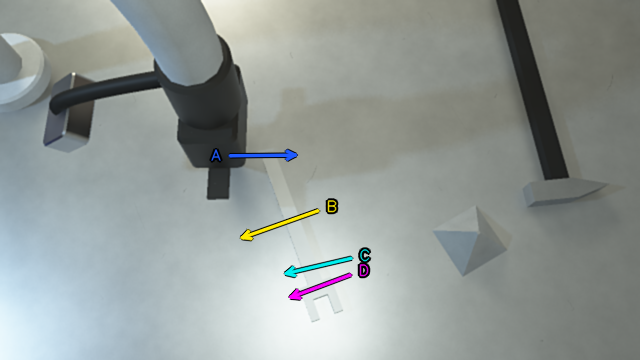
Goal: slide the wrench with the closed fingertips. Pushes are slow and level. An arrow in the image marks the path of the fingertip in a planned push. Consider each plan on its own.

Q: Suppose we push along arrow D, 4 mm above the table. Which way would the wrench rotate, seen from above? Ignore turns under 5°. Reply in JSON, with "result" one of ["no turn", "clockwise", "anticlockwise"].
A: {"result": "clockwise"}

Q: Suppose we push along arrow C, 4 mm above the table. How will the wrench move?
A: It slides, and turns clockwise by about 20° (seen from above).

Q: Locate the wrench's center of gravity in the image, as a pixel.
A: (299, 239)

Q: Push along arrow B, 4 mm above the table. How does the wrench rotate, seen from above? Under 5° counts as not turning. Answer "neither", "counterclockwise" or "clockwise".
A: counterclockwise
